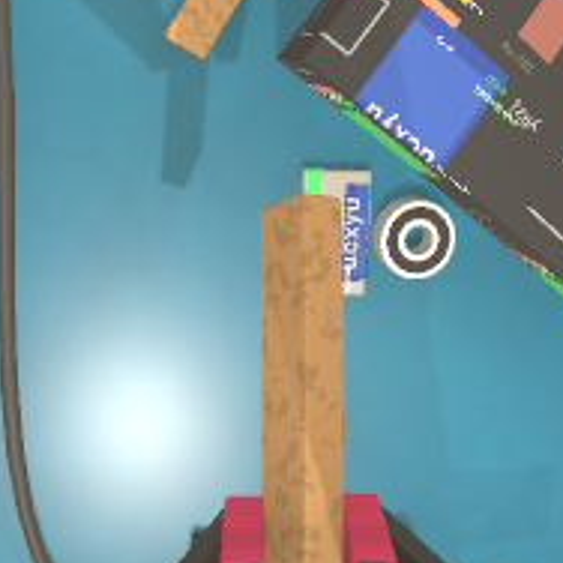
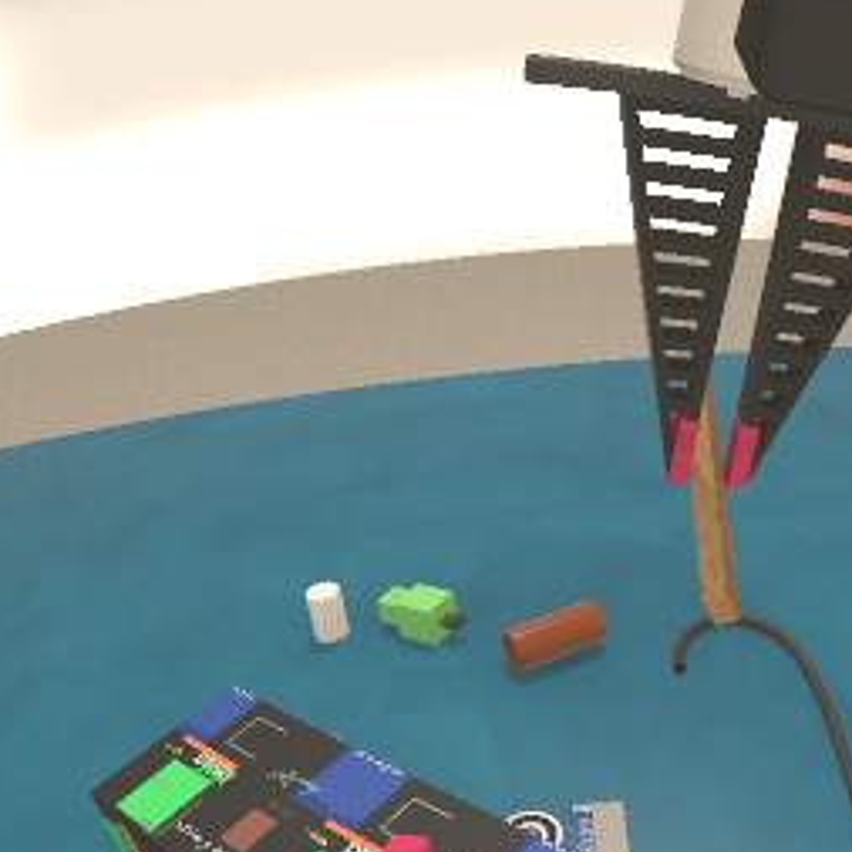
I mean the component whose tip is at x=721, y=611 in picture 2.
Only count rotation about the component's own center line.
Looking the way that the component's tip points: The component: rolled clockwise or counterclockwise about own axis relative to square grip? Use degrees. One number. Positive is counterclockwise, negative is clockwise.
-31
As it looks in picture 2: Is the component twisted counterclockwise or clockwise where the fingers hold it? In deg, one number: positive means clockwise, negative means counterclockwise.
-31
